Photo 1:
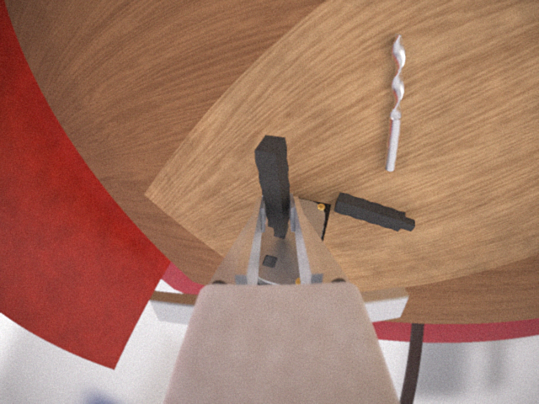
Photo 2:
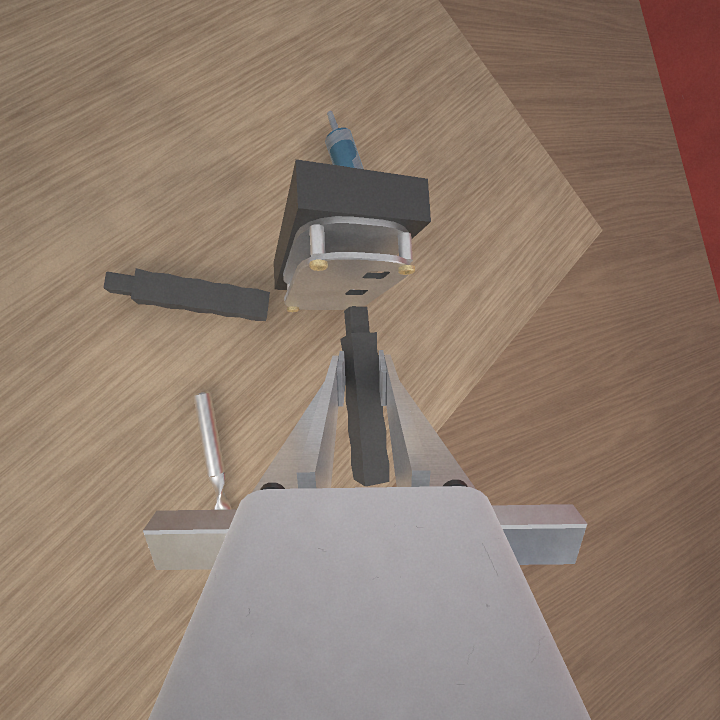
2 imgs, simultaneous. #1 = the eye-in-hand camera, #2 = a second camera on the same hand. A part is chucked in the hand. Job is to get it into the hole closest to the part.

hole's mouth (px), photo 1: (280, 232)
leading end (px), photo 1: (281, 230)
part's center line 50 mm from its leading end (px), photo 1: (274, 180)
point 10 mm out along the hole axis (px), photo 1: (280, 225)
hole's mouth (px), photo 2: (356, 292)
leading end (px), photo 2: (355, 308)
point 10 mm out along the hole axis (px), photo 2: (357, 313)
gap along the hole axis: 8.2 mm
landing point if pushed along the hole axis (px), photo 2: (354, 290)
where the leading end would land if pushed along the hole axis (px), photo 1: (281, 236)
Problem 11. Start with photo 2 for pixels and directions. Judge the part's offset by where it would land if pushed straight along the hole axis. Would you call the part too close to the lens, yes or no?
Yes
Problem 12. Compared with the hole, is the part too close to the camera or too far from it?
Too close
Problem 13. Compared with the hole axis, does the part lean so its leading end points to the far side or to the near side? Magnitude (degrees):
far side, 1°
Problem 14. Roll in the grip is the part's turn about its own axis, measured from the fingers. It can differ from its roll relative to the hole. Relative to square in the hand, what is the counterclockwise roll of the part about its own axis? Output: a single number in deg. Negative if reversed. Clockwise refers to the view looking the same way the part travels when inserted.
-21
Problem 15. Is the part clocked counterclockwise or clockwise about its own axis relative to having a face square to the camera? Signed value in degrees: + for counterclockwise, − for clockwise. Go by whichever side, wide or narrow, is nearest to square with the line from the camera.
-22
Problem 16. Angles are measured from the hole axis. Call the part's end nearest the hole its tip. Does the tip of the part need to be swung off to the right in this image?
Yes.
